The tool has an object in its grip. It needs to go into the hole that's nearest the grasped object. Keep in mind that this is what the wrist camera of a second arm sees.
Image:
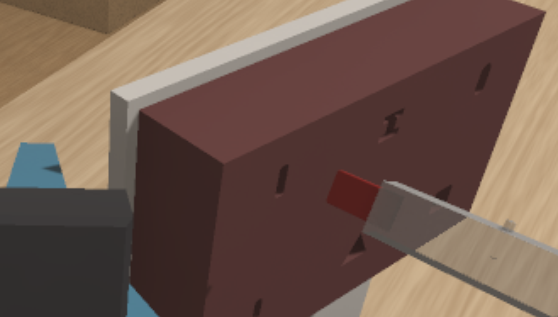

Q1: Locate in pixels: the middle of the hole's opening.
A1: [281, 181]
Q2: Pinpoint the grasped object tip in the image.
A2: [333, 186]
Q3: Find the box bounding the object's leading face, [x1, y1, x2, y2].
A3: [325, 169, 342, 202]
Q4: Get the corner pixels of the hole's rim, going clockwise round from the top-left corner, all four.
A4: [280, 167], [289, 163], [283, 194], [275, 198]
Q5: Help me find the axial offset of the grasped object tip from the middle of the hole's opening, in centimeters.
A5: 1.06 cm
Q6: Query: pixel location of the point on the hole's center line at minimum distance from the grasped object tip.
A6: [327, 209]
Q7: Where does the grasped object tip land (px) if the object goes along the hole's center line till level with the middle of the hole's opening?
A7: [286, 158]
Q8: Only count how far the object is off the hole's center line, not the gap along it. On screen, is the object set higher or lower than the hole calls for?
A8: higher
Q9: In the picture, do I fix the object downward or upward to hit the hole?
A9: Fix it downward in the picture.
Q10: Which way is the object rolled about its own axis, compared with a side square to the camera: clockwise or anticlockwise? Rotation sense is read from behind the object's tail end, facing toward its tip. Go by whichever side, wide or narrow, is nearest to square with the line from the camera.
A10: Anticlockwise
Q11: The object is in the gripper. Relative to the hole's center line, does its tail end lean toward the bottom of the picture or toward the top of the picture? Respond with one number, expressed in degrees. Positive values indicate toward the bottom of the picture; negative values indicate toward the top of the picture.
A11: -5.4
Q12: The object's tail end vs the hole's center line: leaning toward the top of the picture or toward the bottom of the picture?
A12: Up
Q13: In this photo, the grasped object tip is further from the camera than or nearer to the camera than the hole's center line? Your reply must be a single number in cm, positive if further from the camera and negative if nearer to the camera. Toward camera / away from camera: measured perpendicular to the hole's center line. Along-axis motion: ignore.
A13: -0.32
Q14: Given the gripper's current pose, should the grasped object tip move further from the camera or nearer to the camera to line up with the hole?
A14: Further
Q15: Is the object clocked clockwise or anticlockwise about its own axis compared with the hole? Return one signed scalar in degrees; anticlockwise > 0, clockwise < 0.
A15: -24.2
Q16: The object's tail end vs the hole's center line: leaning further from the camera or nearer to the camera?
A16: Nearer
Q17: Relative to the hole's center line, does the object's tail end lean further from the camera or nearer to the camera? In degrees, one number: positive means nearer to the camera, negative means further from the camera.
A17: +3.6
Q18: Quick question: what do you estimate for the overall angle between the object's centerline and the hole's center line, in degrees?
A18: 6.4°
